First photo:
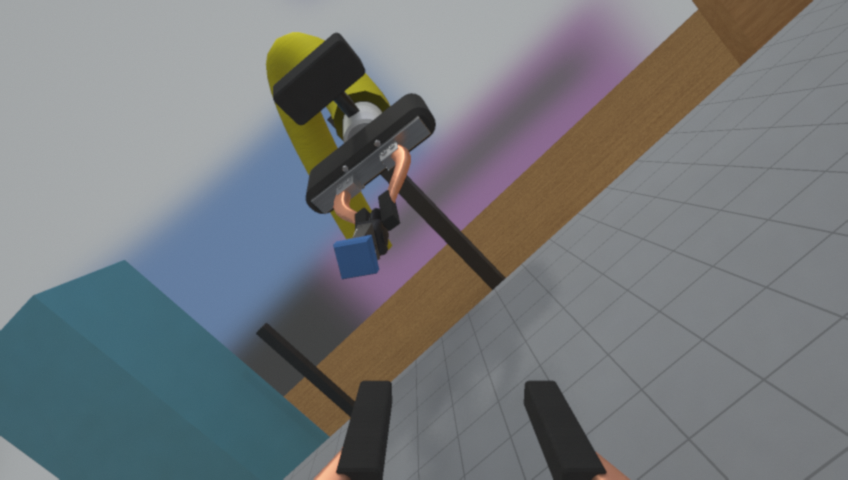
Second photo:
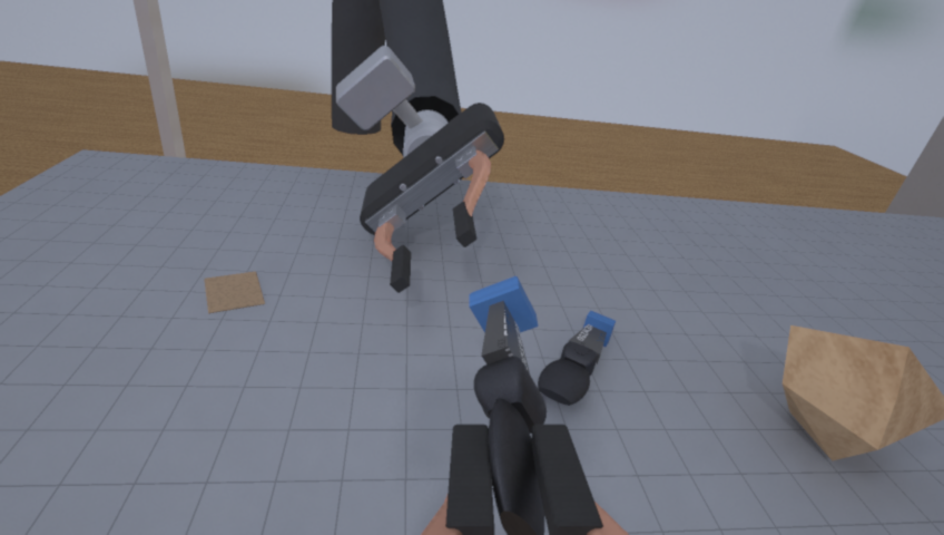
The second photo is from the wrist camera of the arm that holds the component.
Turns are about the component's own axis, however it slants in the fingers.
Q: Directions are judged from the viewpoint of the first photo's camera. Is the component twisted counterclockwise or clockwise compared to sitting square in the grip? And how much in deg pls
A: 25 degrees clockwise
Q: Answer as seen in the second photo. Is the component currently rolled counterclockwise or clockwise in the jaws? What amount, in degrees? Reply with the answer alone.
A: 25 degrees counterclockwise
